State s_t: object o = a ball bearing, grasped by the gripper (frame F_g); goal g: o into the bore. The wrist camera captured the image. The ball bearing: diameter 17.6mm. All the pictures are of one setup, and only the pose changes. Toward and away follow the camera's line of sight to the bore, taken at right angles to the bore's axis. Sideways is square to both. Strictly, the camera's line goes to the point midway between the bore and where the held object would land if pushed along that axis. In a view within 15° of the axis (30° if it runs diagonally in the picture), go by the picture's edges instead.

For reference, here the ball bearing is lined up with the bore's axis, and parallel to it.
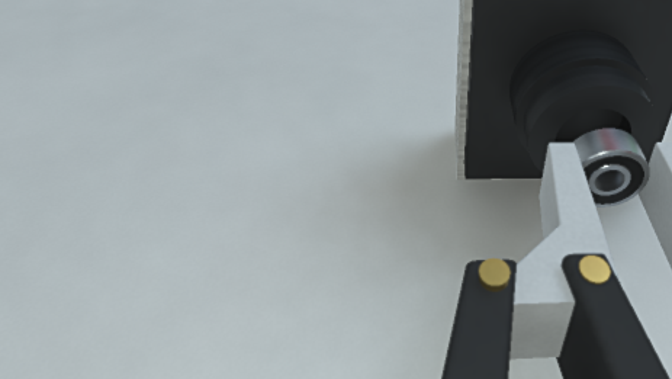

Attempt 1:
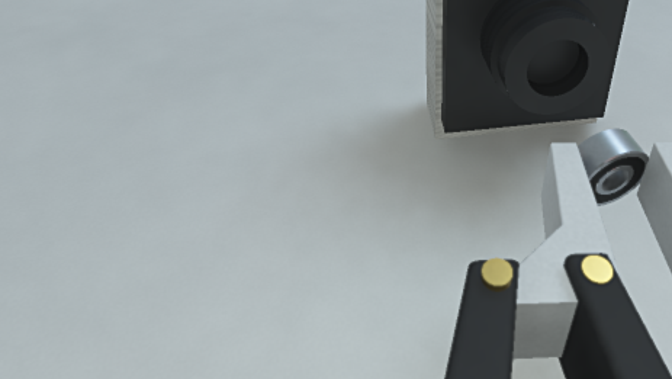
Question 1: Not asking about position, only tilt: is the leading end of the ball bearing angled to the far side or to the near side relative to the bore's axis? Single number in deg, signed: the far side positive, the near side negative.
-11

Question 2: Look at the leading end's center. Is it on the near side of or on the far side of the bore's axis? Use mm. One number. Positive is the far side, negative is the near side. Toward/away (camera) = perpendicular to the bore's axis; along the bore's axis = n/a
1.2

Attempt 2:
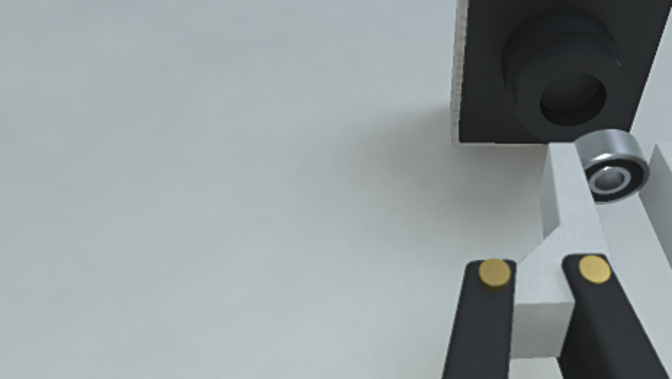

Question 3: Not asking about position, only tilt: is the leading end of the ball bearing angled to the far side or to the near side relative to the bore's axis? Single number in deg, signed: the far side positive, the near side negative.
-5

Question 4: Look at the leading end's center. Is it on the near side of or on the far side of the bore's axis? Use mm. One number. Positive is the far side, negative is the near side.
-3.0

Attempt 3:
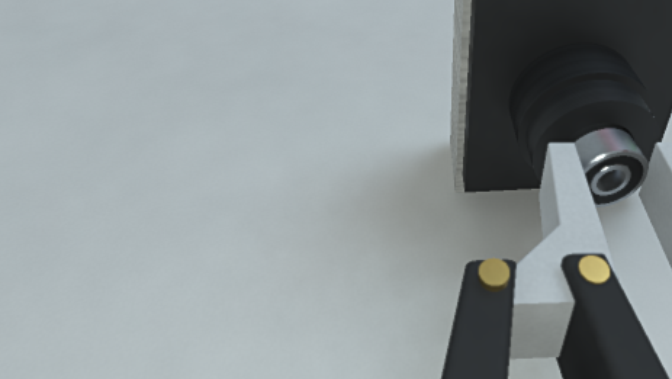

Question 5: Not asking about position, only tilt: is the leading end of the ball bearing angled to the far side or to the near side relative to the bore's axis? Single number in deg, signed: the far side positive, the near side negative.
-3

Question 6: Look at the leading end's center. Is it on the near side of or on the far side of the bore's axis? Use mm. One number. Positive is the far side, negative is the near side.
-3.4

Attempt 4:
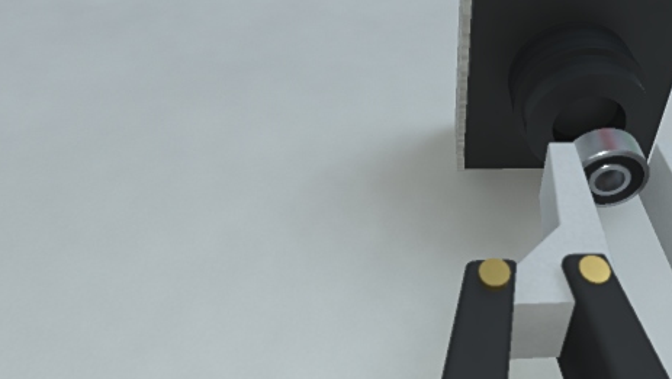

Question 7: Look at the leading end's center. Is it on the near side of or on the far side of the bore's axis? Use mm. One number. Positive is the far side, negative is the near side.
0.2

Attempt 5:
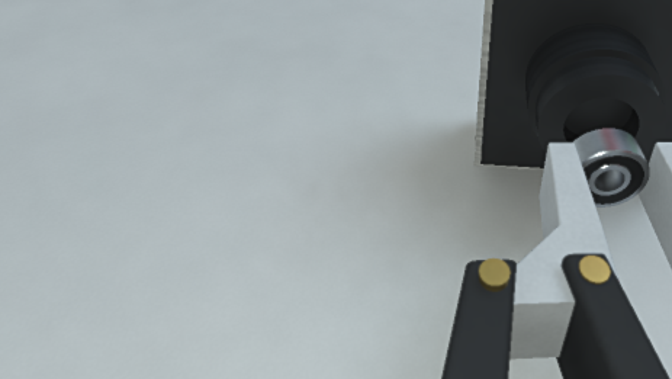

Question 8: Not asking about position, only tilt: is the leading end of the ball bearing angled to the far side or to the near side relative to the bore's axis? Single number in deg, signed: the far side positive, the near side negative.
-2
